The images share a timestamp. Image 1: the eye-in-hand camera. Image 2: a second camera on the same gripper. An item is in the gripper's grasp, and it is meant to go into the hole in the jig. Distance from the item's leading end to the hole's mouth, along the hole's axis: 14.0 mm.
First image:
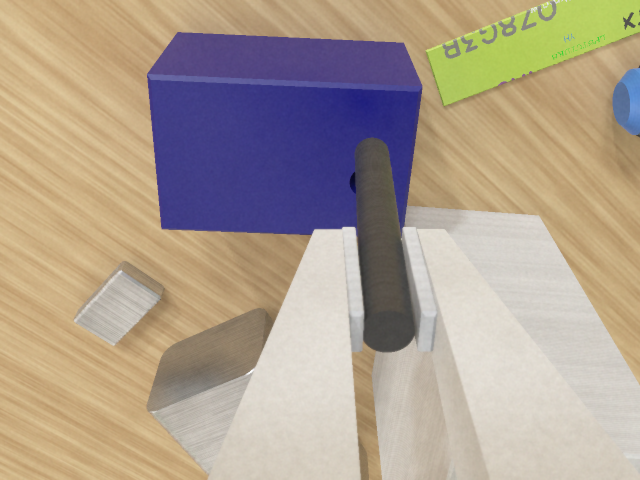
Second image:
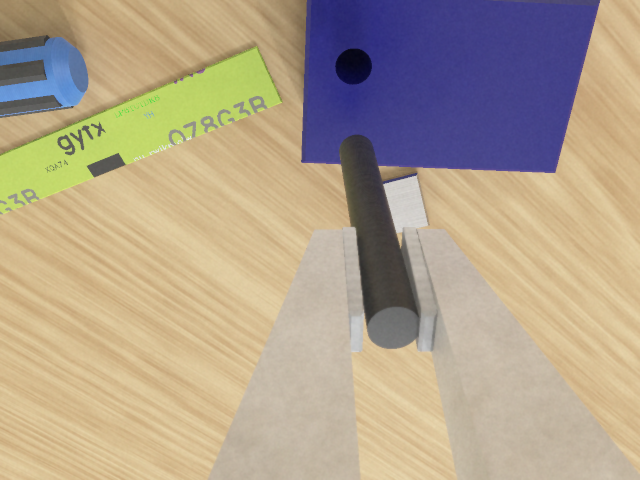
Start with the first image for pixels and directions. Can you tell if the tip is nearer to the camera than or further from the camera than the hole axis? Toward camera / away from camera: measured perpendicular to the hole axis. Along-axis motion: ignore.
Nearer
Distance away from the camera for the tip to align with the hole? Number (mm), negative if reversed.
+13
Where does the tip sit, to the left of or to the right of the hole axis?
Right
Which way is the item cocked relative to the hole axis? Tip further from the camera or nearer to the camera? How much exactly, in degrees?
0 degrees
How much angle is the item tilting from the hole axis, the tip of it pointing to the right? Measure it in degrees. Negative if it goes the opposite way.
+2
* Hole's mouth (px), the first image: (366, 182)
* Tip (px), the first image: (371, 153)
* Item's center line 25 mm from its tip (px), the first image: (376, 211)
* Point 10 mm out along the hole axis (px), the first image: (369, 201)
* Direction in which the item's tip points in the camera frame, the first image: [0.03, -0.52, 0.85]
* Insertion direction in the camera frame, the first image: [0.00, -0.52, 0.85]
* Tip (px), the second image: (356, 150)
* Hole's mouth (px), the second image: (353, 66)
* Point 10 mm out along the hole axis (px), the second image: (355, 81)
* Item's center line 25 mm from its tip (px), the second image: (368, 207)
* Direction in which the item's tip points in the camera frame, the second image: [-0.04, -0.52, 0.85]
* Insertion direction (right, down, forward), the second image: [0.00, -0.52, 0.85]
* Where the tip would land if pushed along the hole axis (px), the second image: (353, 125)
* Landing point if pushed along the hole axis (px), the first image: (367, 128)
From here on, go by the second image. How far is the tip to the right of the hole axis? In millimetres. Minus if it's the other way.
-2
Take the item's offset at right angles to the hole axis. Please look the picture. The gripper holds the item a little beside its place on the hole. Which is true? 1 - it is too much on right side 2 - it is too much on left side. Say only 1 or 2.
2
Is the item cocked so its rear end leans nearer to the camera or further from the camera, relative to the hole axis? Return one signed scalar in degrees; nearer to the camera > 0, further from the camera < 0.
0
